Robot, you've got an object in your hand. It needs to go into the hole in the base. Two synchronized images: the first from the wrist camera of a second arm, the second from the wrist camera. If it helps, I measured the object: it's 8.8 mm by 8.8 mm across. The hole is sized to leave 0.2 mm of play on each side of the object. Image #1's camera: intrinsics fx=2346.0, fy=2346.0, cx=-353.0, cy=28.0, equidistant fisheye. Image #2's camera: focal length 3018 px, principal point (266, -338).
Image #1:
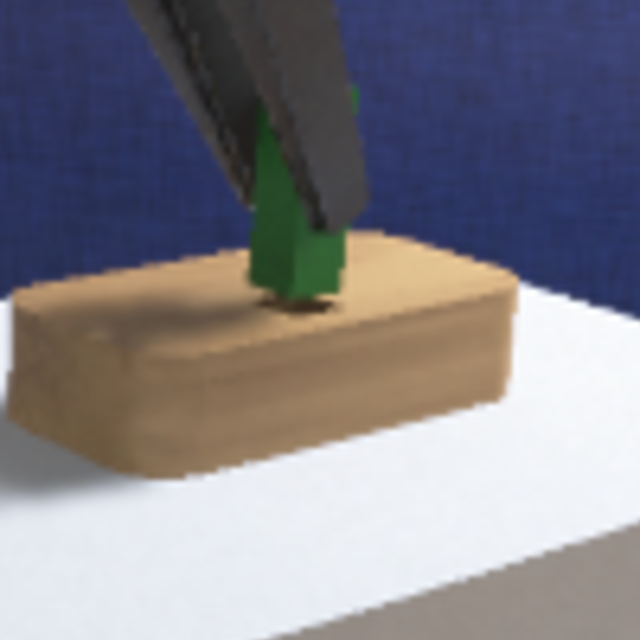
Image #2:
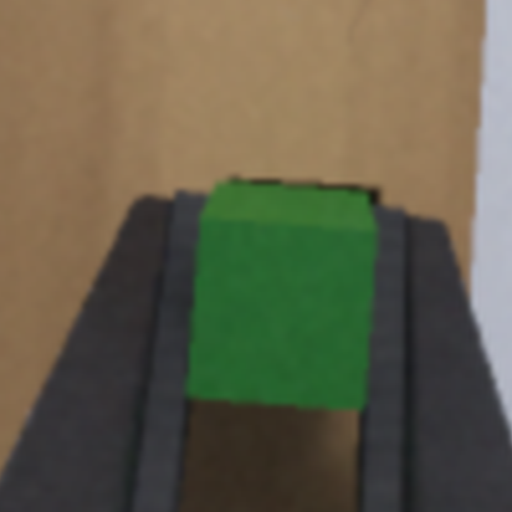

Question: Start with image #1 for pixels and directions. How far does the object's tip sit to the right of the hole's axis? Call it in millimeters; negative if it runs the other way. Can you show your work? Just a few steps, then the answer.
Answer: Leading end at (294, 288), hole at (297, 304)
Gap along the axis ≈ 1.9 mm
Pushed straight in, it lands at (293, 302)
Its miss has a component of 4.3 px to the left
Scale that way ≈ 7.69 px/mm
Offset = 4.3 / 7.69 = 0.6 mm
Answer: -0.6
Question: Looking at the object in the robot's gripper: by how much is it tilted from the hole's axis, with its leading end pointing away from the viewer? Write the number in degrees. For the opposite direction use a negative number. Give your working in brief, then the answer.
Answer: If it were straight, the object would be seen about 75° from end-on
It's seen about 77° from end-on
Its back end leans 77 - 75 = 2° away from the viewer, so its leading end points toward the viewer
Answer: -2
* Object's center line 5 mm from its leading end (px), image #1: (297, 250)
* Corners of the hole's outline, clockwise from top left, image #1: (247, 301), (299, 291), (347, 307), (295, 318)
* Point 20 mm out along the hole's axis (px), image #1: (306, 152)
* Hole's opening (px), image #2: (300, 260)
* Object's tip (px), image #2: (285, 262)
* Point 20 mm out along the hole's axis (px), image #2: (303, 311)
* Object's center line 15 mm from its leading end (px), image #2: (283, 289)
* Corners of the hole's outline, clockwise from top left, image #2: (228, 177), (382, 186), (373, 343), (218, 333)
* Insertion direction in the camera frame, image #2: [0.00, 0.06, 1.00]
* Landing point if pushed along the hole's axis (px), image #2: (285, 258)
